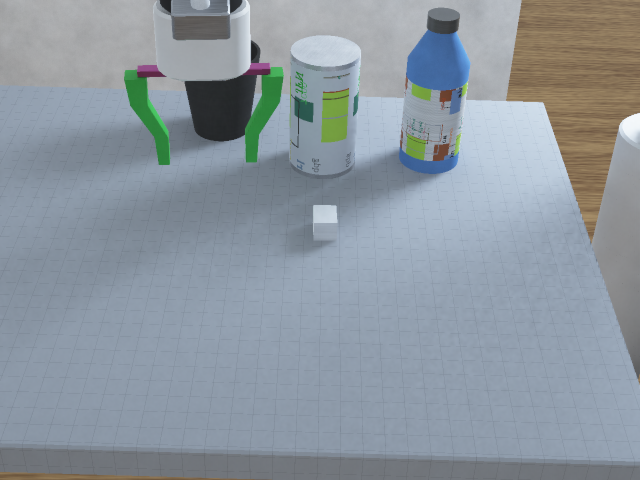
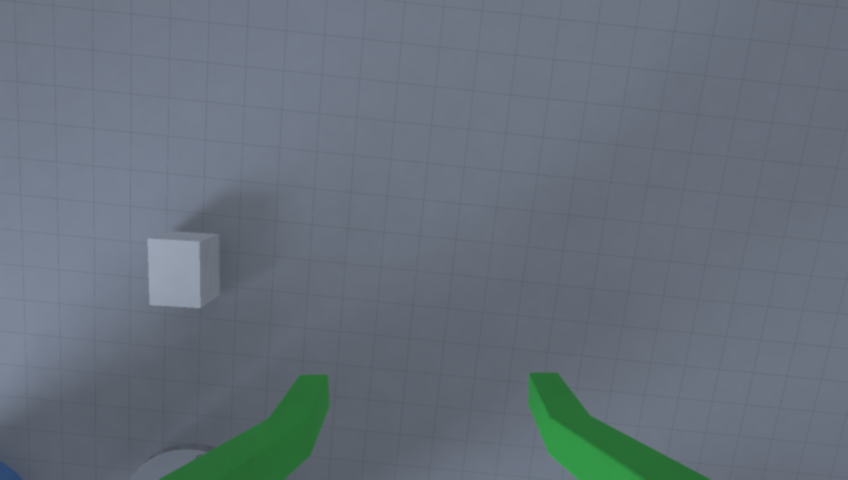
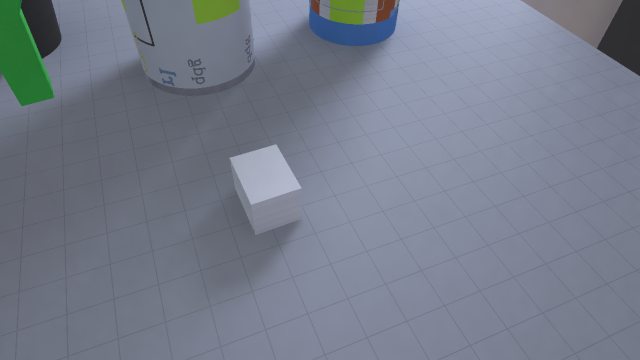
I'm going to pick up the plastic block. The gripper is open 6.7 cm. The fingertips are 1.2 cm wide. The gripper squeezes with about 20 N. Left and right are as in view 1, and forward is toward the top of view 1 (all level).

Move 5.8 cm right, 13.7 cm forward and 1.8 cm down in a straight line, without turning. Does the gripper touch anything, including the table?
Yes
